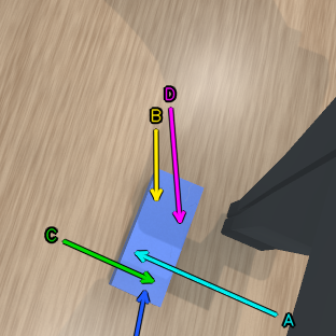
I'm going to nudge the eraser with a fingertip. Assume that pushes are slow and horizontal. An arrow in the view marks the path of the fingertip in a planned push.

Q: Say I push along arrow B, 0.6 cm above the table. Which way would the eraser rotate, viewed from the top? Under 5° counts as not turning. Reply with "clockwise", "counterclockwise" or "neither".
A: neither
